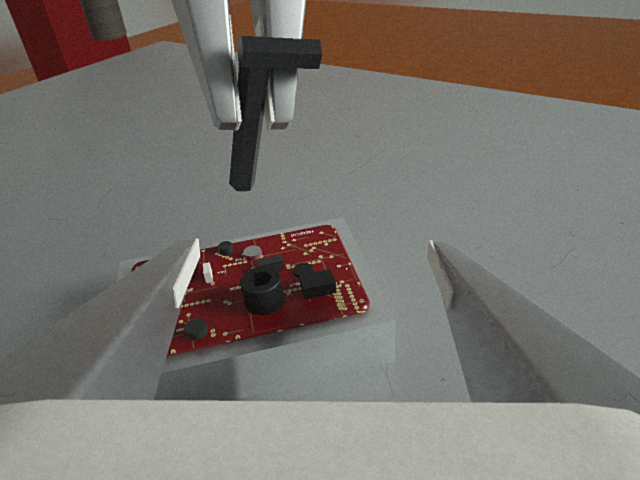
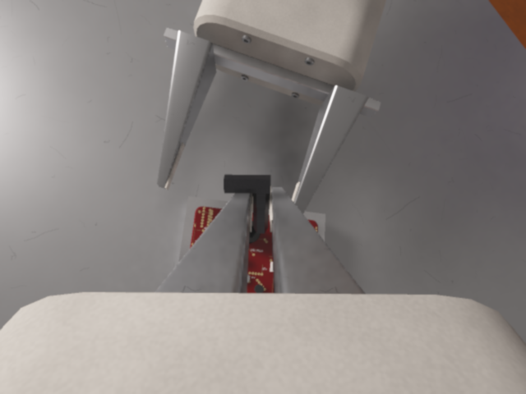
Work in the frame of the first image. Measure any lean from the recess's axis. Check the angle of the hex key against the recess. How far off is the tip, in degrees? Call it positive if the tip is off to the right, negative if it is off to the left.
-12.6°
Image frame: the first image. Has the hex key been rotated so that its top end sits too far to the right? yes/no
yes
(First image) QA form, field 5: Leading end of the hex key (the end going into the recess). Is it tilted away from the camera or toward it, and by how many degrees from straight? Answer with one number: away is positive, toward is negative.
17.1°
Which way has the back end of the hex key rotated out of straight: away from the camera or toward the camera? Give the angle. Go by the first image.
Toward the camera, 17.1°
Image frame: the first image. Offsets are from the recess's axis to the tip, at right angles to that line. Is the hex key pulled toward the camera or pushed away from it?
pushed
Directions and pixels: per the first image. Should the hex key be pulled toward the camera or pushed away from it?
pulled
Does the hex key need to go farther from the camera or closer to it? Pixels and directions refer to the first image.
Closer to the camera, by 1.7 mm.
